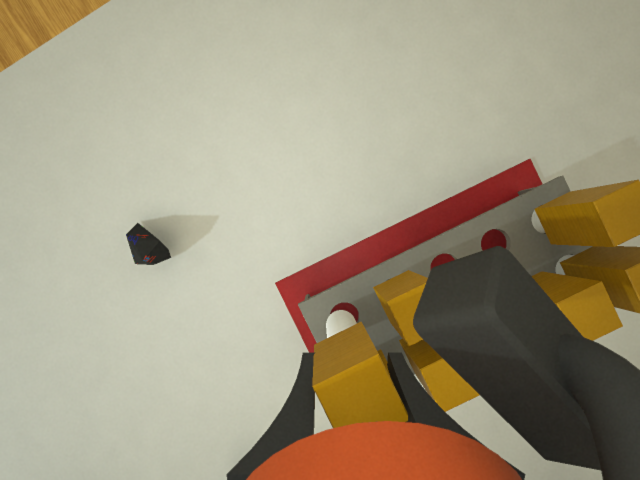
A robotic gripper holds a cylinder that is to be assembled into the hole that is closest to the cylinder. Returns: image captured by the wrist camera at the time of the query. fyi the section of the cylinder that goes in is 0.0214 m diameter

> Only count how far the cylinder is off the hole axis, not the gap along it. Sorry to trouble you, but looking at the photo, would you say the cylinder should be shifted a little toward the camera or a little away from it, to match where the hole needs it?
toward

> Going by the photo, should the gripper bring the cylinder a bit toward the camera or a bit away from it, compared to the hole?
A bit toward the camera, 3.1 mm.
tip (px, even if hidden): (340, 324)
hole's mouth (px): (344, 317)
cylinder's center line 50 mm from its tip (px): (347, 348)
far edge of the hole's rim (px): (347, 331)
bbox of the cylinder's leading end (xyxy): [328, 312, 352, 336]
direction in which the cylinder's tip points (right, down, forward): [-0.01, 0.00, 1.00]
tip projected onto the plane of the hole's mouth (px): (340, 322)
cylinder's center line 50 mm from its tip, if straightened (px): (346, 350)
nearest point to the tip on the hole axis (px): (345, 318)
